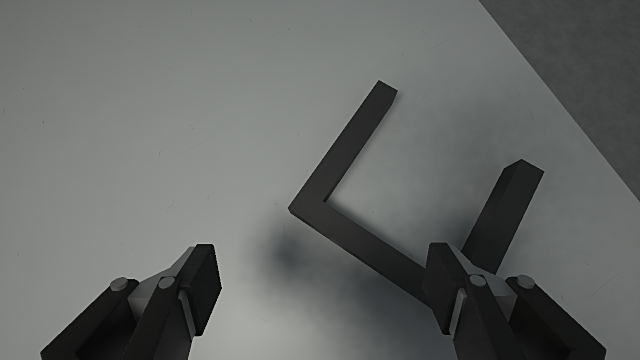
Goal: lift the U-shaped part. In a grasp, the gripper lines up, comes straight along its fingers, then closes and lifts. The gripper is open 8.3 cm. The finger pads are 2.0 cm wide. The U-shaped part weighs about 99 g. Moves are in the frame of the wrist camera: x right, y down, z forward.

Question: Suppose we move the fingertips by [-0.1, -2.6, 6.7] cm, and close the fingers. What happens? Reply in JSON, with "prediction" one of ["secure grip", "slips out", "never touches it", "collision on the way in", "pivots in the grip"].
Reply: {"prediction": "never touches it"}

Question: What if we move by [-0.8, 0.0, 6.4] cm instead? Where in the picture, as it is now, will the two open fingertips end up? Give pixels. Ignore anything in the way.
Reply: [242, 236] and [375, 235]

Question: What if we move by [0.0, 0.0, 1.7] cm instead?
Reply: [231, 256] and [412, 255]

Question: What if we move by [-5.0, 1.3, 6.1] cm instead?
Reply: [172, 257] and [307, 256]

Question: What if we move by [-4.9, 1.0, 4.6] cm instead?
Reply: [160, 260] and [308, 260]
